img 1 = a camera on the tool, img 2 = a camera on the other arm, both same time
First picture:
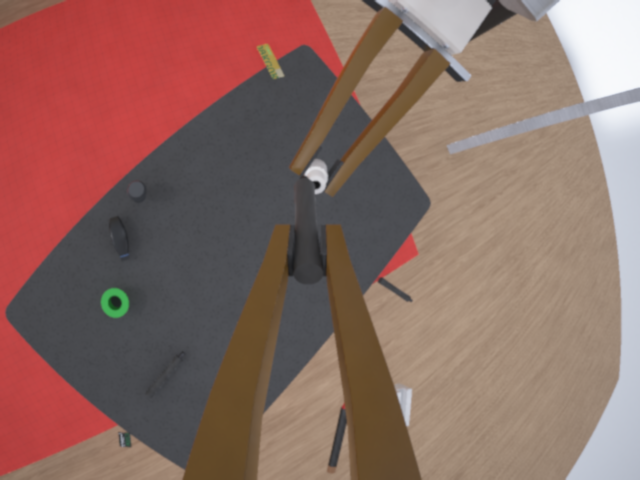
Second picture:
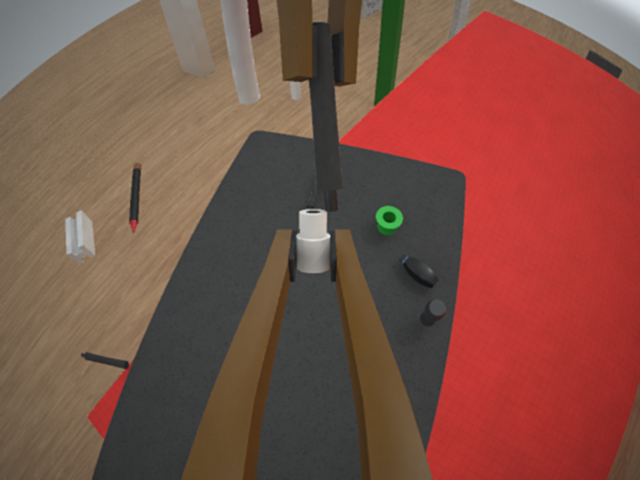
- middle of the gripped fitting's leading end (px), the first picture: (304,179)
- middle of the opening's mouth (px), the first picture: (315,185)
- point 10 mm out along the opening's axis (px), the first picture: (315,192)
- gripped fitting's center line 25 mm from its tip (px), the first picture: (305,202)
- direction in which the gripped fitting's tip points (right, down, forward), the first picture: [-0.06, -0.61, 0.79]
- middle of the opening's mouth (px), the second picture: (313,211)
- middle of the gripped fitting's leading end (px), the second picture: (331,210)
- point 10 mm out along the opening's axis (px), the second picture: (313,187)
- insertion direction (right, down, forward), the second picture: [0.00, 0.96, 0.29]
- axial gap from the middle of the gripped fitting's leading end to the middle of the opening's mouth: 0.4 mm
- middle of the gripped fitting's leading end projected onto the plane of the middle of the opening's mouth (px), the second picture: (331,211)
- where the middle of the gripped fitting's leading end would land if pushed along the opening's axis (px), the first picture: (304,179)
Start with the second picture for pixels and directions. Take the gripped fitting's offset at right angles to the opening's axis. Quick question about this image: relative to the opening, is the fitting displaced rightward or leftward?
It's displaced rightward.
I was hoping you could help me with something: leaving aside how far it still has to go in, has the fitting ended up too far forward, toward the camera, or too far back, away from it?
back
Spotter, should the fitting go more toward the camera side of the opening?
Yes
